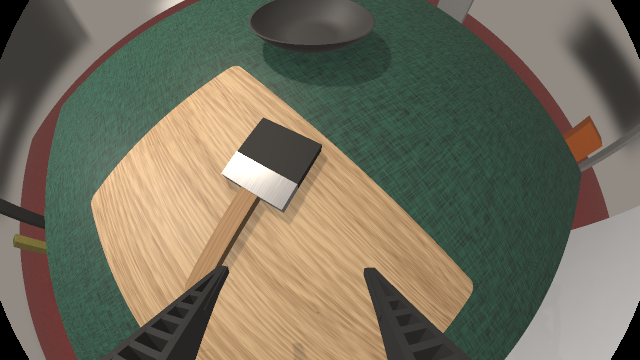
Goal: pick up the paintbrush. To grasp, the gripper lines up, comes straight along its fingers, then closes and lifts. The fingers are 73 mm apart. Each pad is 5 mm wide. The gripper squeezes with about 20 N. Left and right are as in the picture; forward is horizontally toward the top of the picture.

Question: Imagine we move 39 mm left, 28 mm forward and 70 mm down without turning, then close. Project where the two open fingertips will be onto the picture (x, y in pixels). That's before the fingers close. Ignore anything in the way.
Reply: (220, 230) and (299, 233)

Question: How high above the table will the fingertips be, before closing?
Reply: 2 mm

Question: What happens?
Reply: A finger hits the paintbrush on the way in.

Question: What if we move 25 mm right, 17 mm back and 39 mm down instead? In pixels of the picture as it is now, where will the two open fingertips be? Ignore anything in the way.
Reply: (282, 291) and (384, 287)

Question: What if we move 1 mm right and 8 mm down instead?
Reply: (235, 268) and (361, 270)

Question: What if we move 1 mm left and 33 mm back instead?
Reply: (228, 325) and (362, 329)

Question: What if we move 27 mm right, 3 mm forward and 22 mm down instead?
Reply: (281, 266) and (394, 261)

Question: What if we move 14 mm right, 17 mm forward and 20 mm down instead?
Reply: (262, 242) and (377, 240)

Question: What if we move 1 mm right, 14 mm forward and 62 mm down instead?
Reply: (258, 248) and (346, 248)
